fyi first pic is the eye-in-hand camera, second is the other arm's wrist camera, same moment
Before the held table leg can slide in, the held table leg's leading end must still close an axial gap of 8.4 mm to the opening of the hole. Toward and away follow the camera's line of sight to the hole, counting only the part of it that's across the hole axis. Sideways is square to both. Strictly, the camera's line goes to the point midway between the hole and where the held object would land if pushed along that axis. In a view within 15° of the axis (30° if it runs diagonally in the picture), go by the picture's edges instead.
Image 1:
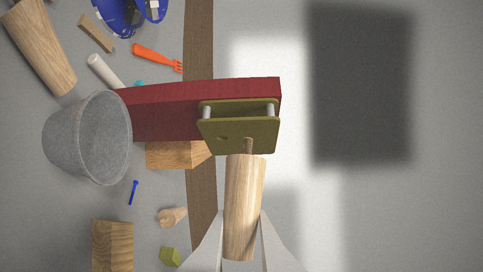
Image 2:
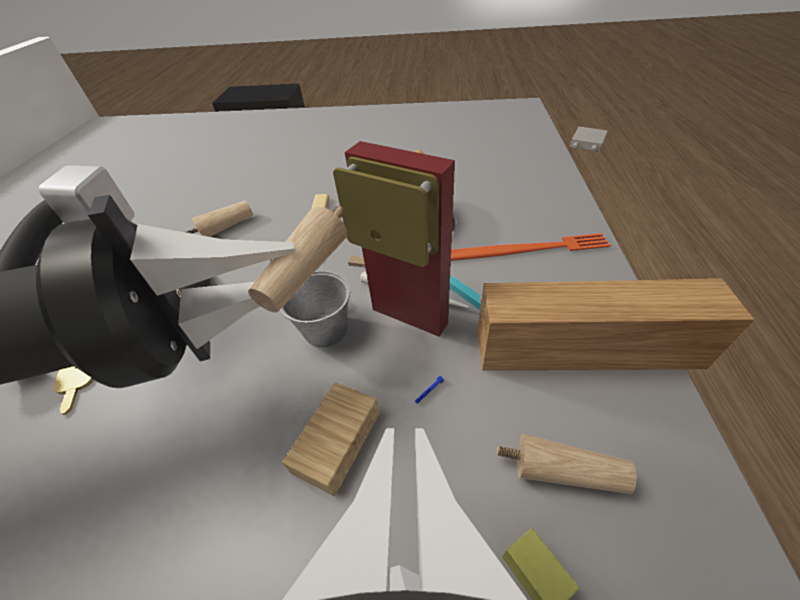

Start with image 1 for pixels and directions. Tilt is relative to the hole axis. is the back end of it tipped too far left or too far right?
left
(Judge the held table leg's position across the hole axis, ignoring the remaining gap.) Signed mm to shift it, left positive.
16.4 mm
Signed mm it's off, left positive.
-16.4 mm
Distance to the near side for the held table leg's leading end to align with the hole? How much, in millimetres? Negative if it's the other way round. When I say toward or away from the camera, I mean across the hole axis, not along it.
-17.4
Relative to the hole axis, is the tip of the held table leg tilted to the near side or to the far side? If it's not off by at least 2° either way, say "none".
near side
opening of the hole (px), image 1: [222, 138]
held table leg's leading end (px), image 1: [248, 138]
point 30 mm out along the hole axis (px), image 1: [220, 181]
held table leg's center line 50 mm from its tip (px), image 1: [240, 224]
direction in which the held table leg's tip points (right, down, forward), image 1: [0.09, -0.93, 0.36]
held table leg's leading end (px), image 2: [340, 210]
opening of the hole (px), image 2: [375, 235]
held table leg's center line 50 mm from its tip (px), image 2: [287, 272]
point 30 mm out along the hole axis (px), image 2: [346, 265]
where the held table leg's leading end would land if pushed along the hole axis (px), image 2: [349, 202]
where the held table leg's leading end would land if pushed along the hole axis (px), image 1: [247, 126]
